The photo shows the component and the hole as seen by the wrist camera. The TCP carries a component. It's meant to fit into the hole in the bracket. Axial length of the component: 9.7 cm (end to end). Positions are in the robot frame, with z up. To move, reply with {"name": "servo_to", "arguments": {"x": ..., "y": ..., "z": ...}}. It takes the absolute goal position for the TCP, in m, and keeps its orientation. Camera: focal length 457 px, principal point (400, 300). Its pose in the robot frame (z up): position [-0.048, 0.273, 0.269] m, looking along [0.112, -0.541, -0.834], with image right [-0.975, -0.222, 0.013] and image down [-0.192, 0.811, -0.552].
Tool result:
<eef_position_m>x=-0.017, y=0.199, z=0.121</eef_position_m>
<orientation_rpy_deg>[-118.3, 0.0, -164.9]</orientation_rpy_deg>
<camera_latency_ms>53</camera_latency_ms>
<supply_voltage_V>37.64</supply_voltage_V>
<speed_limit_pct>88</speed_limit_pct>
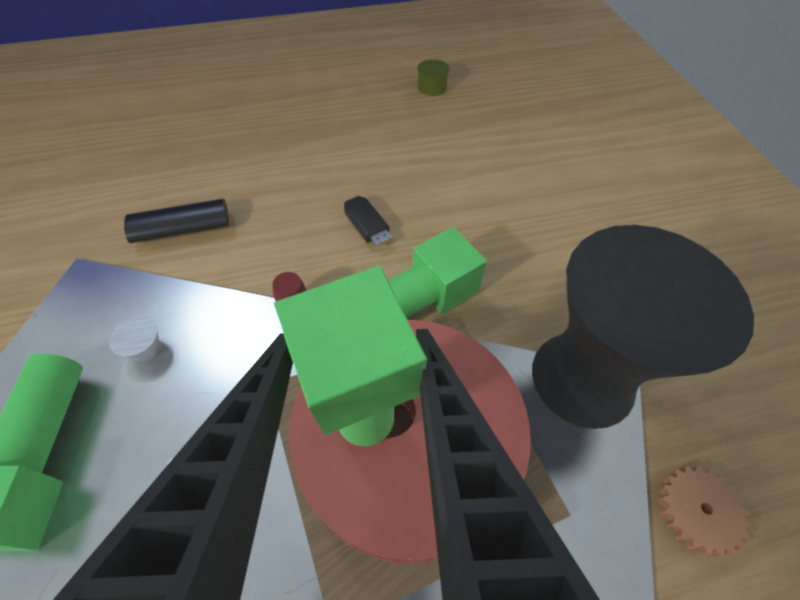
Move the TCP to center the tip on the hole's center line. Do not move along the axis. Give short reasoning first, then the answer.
Now at x=-0.017, y=0.199, z=0.121
Move by x=-0.009, y=-0.008, z=0.000
x: -0.017 - 0.009 = -0.026
y: 0.199 - 0.008 = 0.191
z: 0.121 + 0.000 = 0.121
Answer: {"name": "servo_to", "arguments": {"x": -0.026, "y": 0.191, "z": 0.121}}

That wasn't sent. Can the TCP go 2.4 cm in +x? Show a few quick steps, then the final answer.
Now at x=-0.017, y=0.199, z=0.121
Move by x=0.024, y=0.000, z=0.000
x: -0.017 + 0.024 = 0.007
y: 0.199 + 0.000 = 0.199
z: 0.121 + 0.000 = 0.121
Answer: {"name": "servo_to", "arguments": {"x": 0.007, "y": 0.199, "z": 0.121}}
